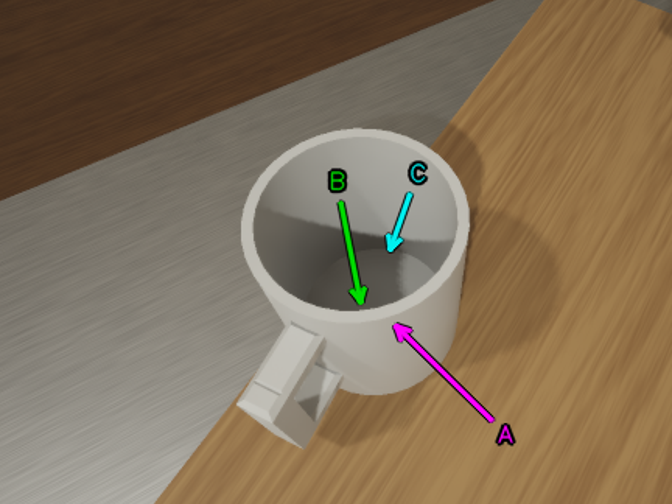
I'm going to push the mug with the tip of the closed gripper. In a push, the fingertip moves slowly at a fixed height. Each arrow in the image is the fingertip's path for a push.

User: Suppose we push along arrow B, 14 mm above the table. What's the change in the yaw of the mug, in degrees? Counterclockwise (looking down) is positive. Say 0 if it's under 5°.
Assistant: 0
